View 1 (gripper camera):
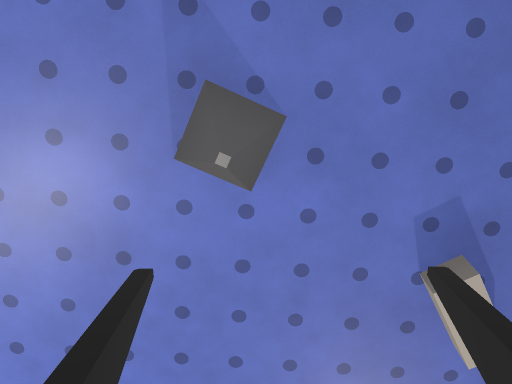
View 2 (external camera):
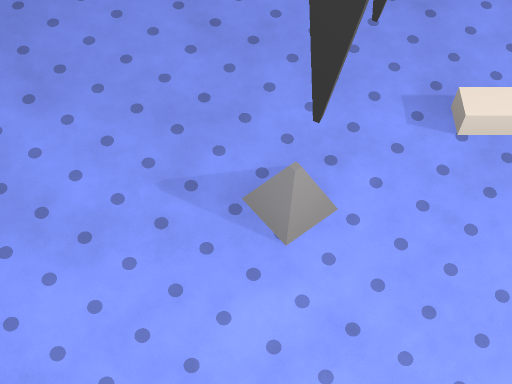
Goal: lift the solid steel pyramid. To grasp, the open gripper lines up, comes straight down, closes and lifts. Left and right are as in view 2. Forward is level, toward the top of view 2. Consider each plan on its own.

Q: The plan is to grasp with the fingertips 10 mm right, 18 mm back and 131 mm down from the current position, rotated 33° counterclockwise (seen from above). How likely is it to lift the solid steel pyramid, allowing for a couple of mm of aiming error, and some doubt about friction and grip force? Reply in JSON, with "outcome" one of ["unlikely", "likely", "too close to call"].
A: {"outcome": "unlikely"}

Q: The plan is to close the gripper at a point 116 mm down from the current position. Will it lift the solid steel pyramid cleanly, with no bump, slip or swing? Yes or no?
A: No

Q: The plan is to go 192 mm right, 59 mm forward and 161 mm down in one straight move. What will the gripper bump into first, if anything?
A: The plastic block
